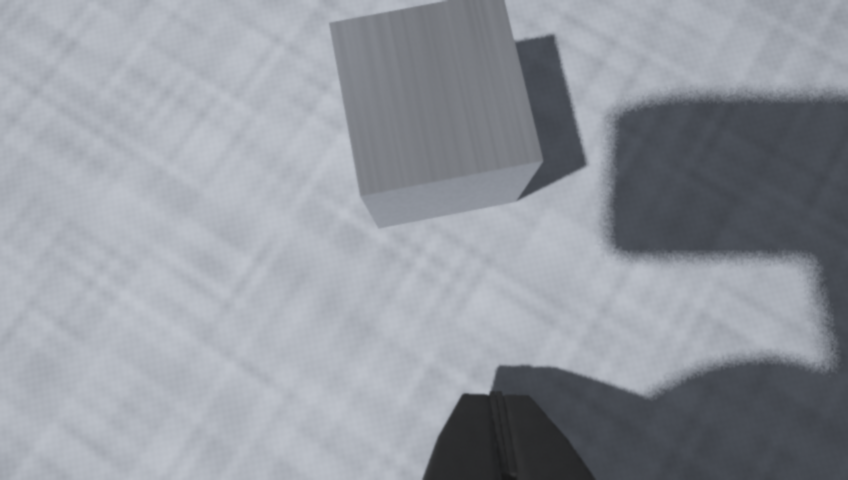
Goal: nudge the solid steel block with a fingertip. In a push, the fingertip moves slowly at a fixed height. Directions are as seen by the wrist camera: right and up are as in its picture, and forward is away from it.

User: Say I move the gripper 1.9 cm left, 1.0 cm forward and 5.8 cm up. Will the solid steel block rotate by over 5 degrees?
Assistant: Yes

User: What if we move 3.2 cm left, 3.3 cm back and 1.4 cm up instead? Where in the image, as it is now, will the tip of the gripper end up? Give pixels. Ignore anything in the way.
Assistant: (337, 405)

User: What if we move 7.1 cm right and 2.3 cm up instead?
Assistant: (792, 326)
